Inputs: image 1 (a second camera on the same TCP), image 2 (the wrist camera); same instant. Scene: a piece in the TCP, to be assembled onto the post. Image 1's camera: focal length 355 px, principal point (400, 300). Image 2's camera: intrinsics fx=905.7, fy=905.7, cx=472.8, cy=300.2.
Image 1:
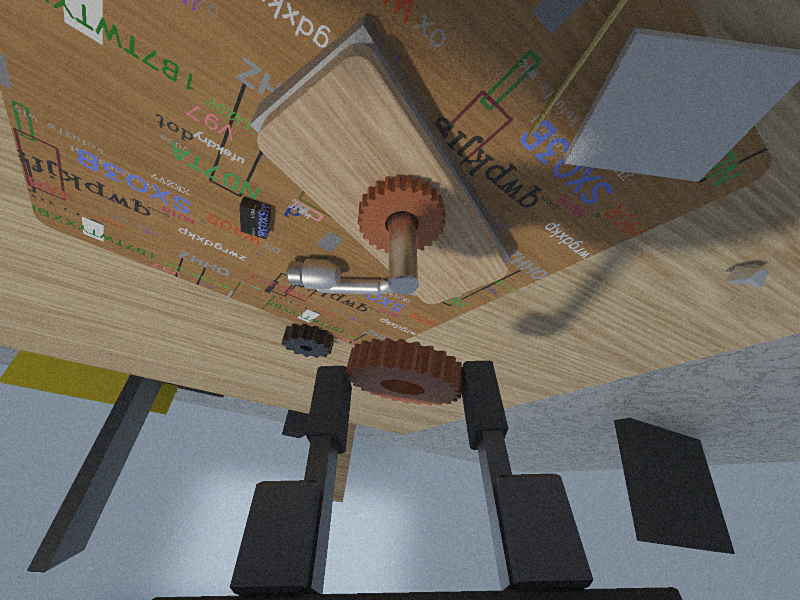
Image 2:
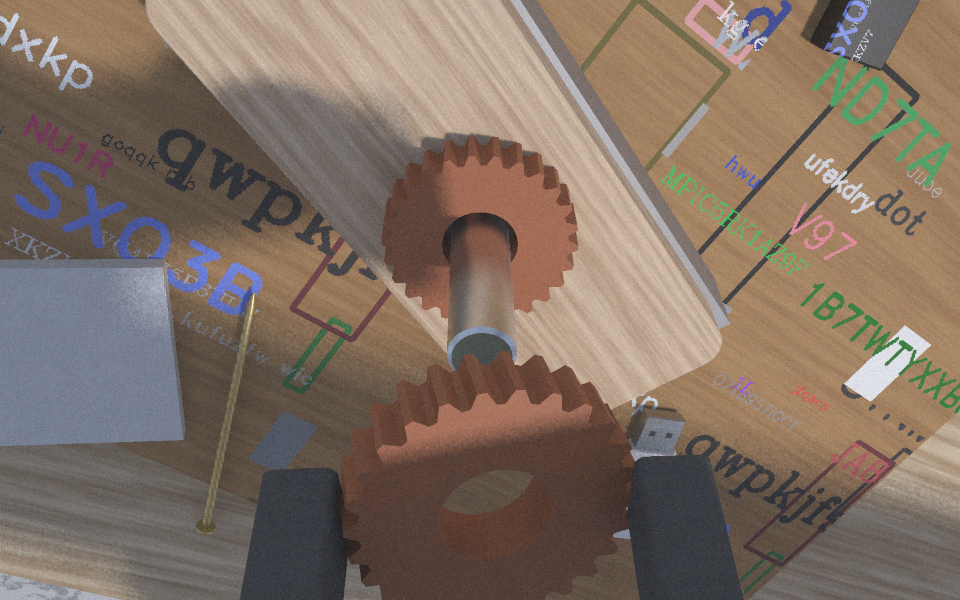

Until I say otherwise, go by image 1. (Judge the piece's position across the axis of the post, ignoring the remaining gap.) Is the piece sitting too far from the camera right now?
Yes
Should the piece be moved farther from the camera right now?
No
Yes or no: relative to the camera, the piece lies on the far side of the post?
Yes
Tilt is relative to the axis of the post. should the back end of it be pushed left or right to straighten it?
right
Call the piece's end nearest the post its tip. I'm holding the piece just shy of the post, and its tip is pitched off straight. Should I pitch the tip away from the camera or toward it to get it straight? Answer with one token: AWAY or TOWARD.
AWAY
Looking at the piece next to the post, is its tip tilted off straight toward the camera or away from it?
Its tip is tilted off toward the camera.
